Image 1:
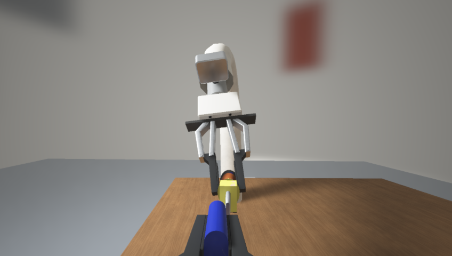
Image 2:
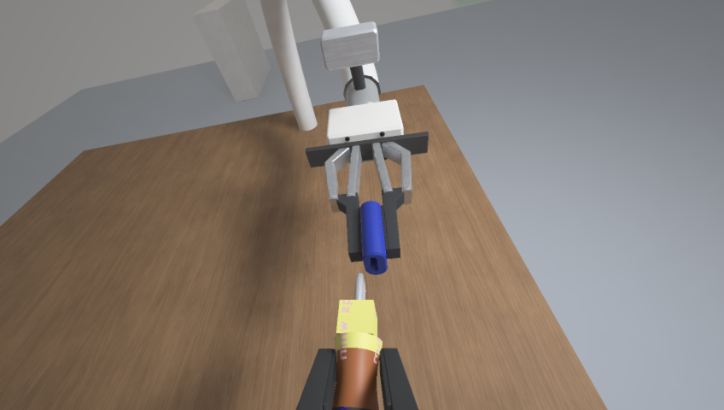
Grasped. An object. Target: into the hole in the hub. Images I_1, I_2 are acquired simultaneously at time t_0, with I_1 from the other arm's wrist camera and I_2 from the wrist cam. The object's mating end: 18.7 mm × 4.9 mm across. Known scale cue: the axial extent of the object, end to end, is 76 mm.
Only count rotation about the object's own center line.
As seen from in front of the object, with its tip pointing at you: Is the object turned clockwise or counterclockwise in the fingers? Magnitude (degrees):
6.1° clockwise
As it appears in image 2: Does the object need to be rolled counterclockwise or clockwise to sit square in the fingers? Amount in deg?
6.1° clockwise
